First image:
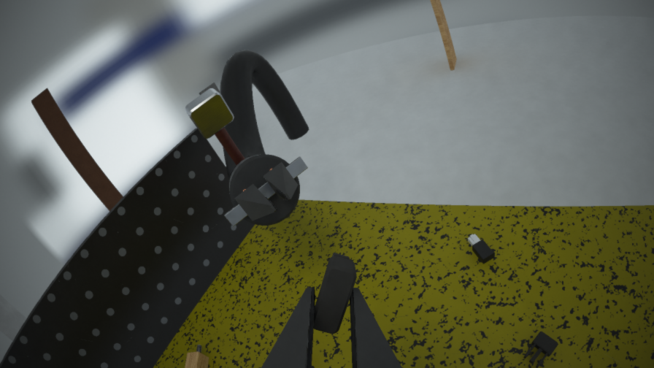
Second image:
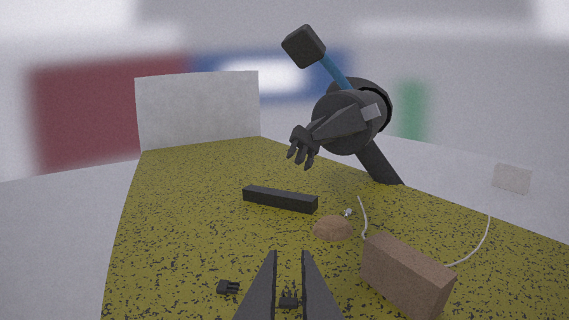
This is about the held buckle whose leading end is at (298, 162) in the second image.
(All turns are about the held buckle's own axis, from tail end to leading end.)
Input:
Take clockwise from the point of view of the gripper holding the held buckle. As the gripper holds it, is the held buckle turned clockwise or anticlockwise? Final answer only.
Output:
Clockwise

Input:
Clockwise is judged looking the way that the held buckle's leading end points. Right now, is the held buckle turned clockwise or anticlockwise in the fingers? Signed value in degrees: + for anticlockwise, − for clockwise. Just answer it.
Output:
-15.6

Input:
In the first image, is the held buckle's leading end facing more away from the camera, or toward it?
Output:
Away

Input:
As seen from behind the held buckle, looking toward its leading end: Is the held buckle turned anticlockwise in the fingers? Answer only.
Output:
No
